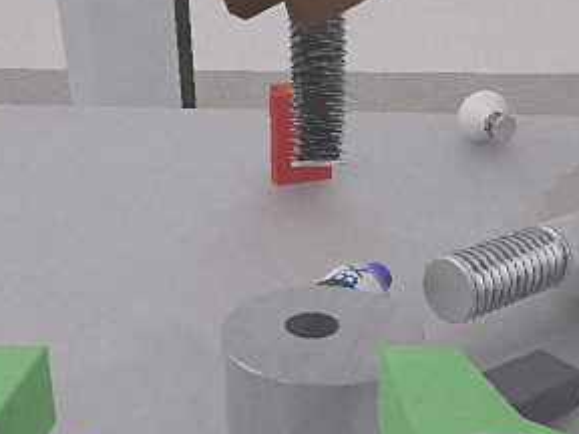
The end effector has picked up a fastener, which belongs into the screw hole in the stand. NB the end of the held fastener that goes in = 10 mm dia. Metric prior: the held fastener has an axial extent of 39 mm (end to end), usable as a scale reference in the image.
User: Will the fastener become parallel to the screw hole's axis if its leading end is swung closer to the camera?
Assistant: No

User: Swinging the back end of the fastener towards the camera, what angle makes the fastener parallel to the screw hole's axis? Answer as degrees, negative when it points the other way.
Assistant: 17

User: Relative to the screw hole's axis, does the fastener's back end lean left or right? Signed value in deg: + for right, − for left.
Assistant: -1
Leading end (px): (319, 165)
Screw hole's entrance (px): (311, 325)
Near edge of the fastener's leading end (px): (319, 165)
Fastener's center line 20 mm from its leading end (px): (317, 41)
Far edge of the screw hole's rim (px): (312, 312)
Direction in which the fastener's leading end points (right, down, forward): [0.03, 0.98, 0.19]
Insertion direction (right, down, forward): [0.02, 0.89, 0.46]
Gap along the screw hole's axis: 31.2 mm
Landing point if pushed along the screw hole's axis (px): (317, 325)
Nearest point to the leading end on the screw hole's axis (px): (313, 165)
